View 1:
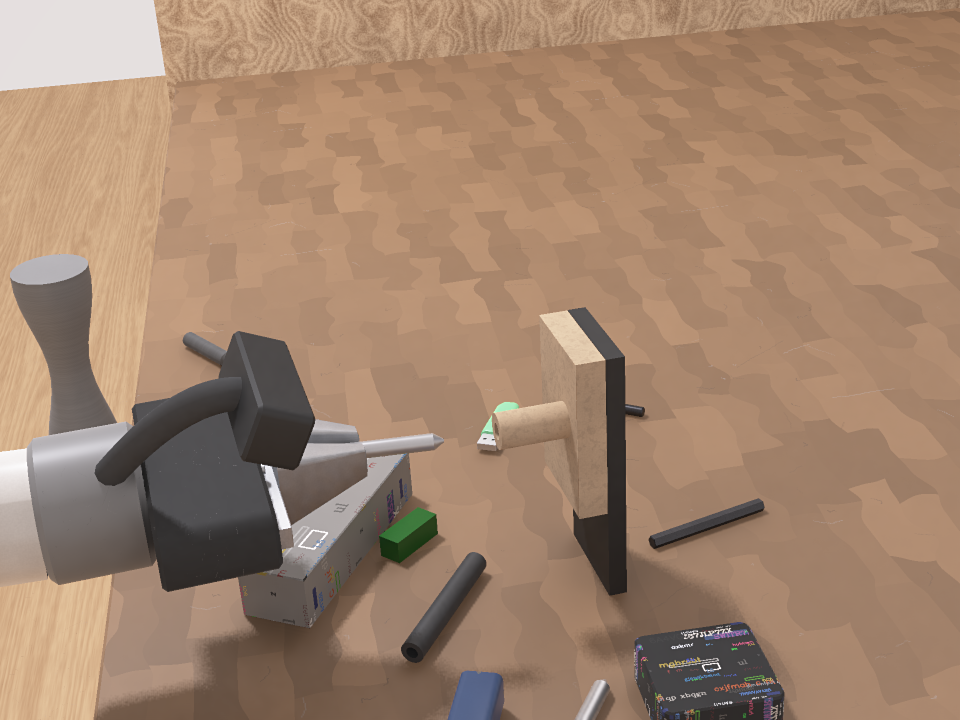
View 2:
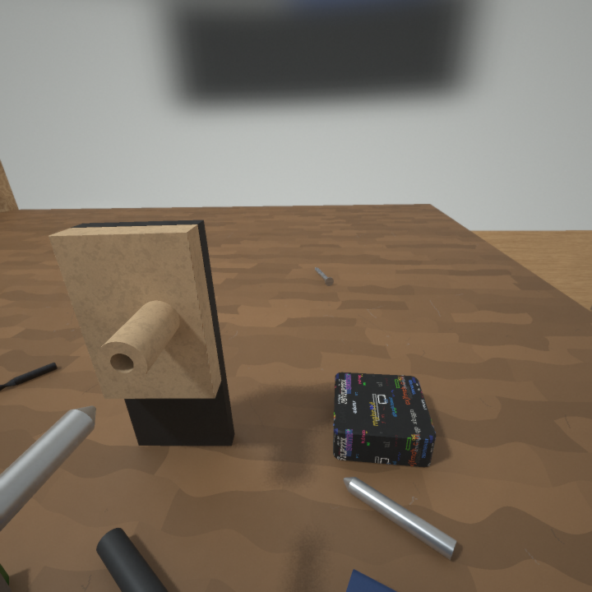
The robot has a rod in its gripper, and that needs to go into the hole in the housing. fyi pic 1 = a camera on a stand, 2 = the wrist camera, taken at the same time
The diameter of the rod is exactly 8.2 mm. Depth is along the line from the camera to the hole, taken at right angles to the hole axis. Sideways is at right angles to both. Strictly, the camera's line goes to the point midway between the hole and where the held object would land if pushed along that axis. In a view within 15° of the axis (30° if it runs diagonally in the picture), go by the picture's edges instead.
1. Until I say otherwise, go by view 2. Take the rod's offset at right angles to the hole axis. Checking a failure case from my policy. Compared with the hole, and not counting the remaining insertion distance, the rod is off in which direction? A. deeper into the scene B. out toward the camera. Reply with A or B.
B
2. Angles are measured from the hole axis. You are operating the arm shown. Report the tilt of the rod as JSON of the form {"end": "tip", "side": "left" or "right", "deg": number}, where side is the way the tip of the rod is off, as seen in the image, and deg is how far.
{"end": "tip", "side": "right", "deg": 5.4}
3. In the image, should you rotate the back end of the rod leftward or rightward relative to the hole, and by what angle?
Rightward, 5.4°
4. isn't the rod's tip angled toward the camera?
yes
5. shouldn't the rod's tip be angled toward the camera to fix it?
no
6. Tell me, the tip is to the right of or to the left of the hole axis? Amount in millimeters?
Right, 1.9 mm
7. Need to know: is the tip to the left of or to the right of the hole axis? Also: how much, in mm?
Right, 1.9 mm
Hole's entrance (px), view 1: [496, 431]
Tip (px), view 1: [443, 440]
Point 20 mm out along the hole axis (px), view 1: [456, 438]
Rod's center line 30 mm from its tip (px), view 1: [380, 447]
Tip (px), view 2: [93, 408]
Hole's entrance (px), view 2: [122, 363]
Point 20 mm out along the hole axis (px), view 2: [89, 401]
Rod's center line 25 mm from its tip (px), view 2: [10, 491]
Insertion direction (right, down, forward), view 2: [0.03, -0.42, 0.91]
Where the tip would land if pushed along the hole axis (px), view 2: [137, 353]
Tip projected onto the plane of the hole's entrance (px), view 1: [500, 430]
